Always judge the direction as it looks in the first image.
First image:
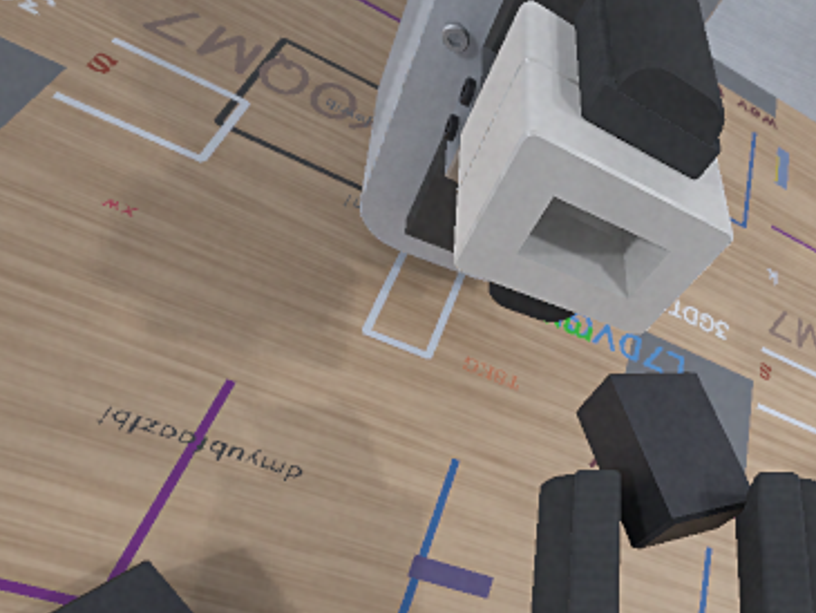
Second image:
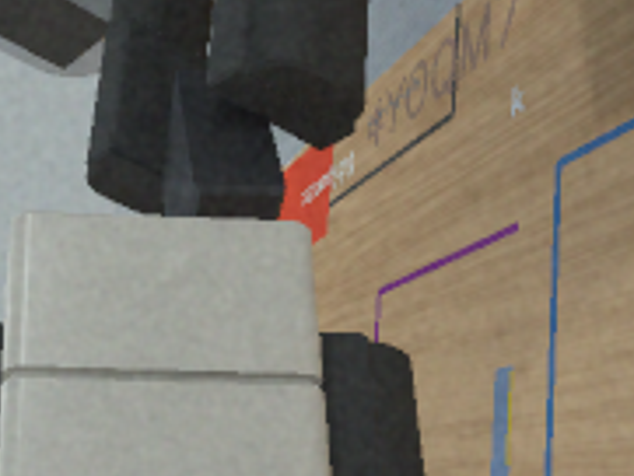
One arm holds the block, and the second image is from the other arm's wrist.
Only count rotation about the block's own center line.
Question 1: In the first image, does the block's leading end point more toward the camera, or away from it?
away
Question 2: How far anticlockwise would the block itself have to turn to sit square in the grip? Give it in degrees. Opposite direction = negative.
34
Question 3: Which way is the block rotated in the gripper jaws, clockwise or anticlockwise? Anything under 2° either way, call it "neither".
clockwise
